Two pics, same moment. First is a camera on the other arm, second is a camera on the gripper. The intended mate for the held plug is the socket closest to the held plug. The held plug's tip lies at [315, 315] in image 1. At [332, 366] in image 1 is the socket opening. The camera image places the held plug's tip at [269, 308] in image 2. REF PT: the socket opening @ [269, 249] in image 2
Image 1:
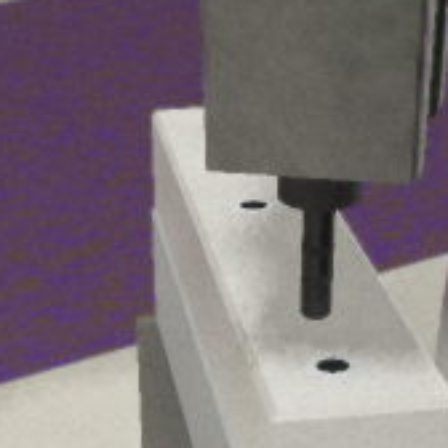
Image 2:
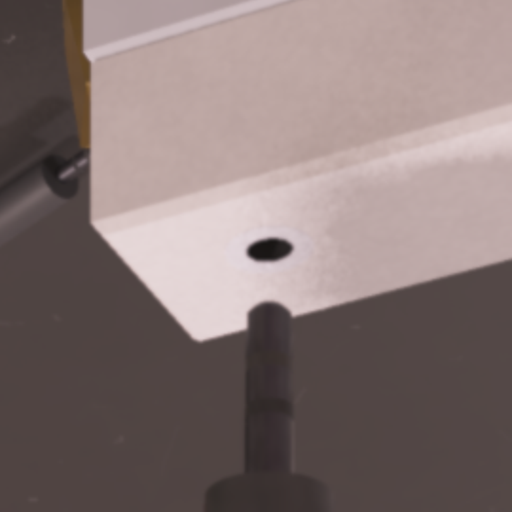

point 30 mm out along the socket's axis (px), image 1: [342, 92]
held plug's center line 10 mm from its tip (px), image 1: [318, 230]
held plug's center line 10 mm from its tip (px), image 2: [269, 439]
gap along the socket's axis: 6 mm
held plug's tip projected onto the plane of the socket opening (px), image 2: [262, 236]
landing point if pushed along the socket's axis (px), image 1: [314, 366]
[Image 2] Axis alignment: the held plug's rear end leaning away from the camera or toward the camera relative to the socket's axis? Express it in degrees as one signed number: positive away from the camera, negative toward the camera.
+1
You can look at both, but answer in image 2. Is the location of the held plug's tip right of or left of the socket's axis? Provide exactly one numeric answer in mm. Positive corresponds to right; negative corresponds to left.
0
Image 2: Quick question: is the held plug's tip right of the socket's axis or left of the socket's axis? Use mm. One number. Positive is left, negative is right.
0
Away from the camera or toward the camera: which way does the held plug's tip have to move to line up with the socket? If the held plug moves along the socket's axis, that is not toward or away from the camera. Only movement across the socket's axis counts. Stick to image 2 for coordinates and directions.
away
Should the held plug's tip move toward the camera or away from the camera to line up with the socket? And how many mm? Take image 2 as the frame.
away, 2 mm
